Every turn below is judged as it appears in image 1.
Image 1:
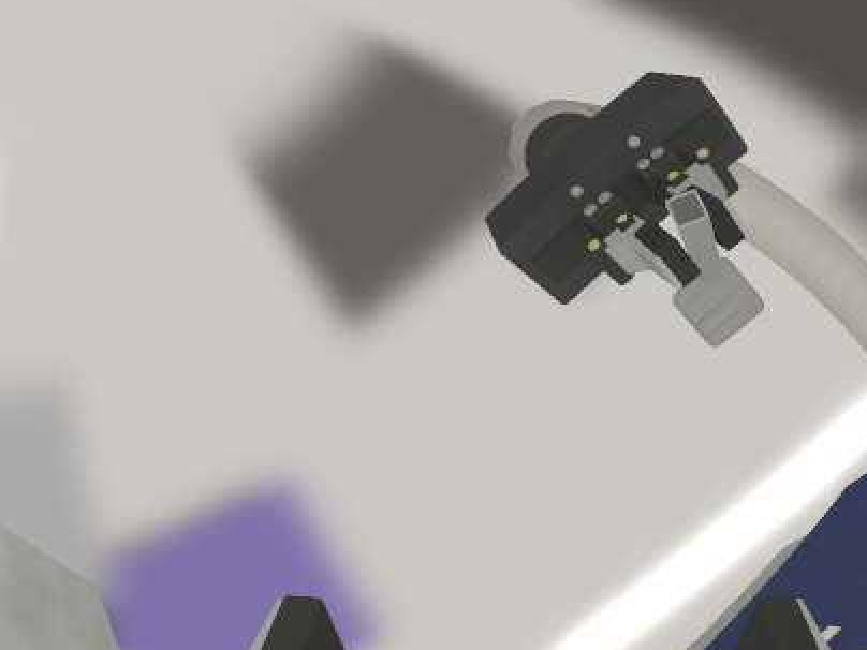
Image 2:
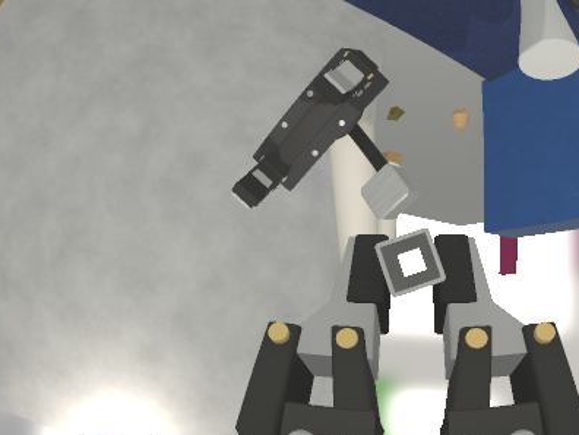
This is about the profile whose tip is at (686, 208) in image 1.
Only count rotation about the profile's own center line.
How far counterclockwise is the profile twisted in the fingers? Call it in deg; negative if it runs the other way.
-19

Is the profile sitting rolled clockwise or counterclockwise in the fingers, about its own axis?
clockwise
